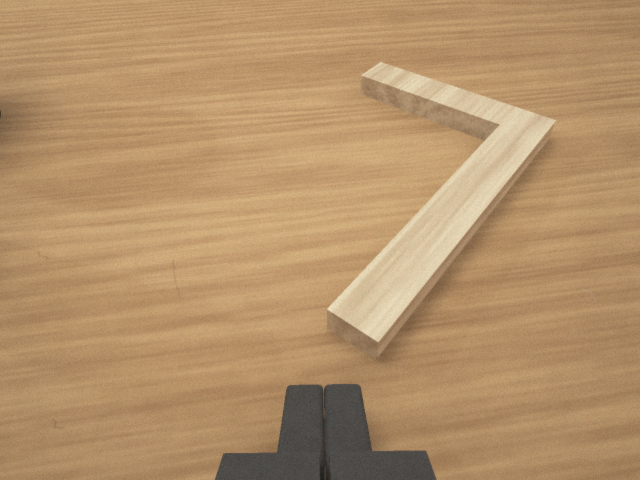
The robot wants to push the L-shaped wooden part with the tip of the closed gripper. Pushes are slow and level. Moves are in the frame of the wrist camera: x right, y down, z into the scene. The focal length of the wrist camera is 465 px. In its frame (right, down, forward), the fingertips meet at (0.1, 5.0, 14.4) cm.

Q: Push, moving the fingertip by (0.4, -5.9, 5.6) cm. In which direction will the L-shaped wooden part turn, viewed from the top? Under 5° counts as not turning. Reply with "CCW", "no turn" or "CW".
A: CW

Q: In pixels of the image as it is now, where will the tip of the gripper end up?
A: (332, 218)

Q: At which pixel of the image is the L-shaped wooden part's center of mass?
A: (449, 163)
